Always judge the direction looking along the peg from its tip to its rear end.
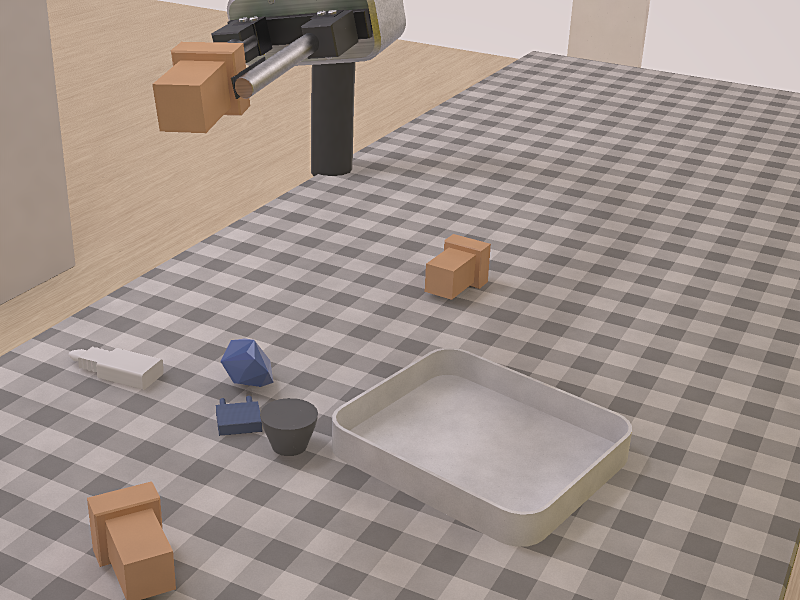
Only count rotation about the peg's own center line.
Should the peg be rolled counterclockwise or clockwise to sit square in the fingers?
Counterclockwise
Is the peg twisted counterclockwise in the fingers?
No
